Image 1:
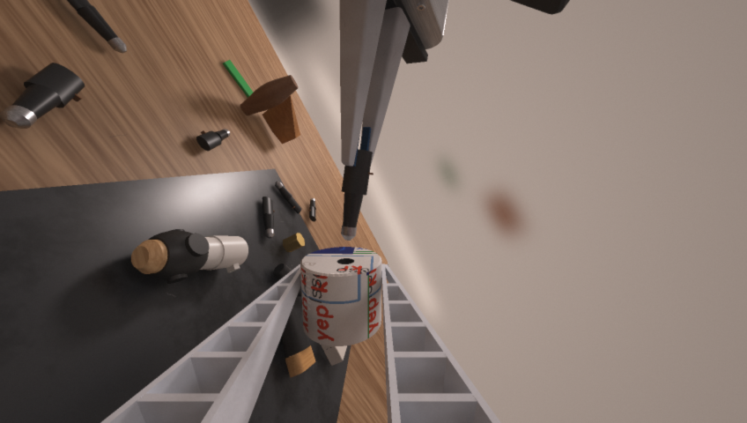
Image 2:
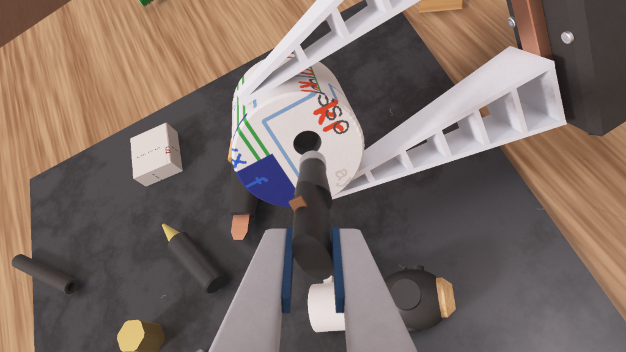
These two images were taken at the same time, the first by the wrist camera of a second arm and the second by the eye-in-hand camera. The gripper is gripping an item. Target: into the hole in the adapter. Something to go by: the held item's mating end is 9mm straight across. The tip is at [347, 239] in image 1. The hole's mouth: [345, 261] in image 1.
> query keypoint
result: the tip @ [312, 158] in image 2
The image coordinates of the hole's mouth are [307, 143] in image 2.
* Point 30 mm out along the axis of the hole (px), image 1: [344, 212]
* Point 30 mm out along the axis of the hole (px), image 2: [319, 189]
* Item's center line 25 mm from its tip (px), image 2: [312, 196]
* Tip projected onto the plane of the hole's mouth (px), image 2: [307, 139]
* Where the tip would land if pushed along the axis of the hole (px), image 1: [347, 261]
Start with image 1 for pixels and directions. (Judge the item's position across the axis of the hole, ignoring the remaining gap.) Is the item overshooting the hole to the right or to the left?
right
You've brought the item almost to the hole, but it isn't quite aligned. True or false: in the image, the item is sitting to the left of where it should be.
False
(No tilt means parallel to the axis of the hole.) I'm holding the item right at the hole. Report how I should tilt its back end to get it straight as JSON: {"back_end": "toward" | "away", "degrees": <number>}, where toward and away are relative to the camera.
{"back_end": "toward", "degrees": 4}
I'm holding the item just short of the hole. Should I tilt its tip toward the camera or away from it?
Away from the camera.
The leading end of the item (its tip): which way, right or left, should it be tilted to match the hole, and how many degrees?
Right, 8°
